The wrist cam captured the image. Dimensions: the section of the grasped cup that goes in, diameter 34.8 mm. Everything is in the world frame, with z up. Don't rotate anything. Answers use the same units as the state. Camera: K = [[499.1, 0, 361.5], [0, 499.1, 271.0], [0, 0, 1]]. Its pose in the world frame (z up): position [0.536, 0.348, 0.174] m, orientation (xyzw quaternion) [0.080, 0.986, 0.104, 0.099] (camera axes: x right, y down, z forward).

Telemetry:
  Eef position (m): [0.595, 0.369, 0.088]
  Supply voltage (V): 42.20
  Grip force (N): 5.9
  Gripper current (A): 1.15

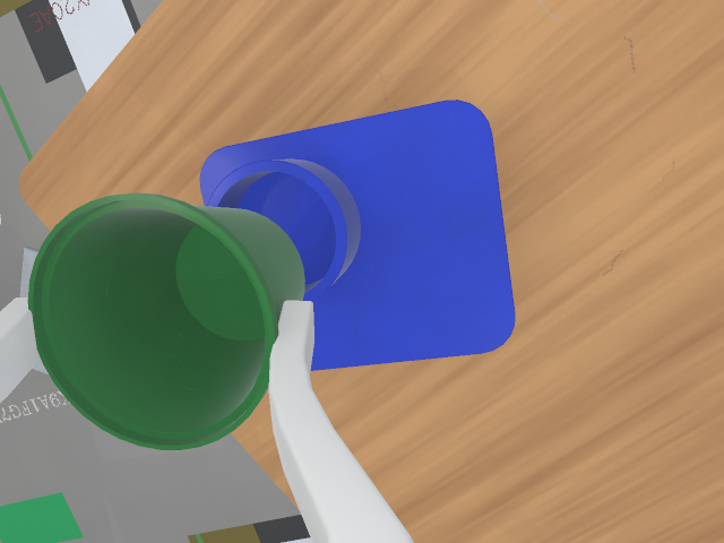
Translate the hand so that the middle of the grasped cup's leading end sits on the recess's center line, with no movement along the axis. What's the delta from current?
[-0.004, -0.007, 0.000]
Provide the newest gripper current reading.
1.15 A
